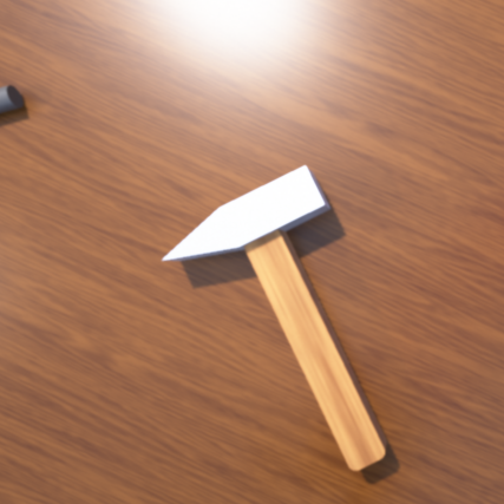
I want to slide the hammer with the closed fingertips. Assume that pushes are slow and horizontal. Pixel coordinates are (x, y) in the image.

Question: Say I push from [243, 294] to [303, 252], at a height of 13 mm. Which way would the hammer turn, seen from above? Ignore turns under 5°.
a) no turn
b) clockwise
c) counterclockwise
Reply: c

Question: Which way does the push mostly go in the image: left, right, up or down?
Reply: right
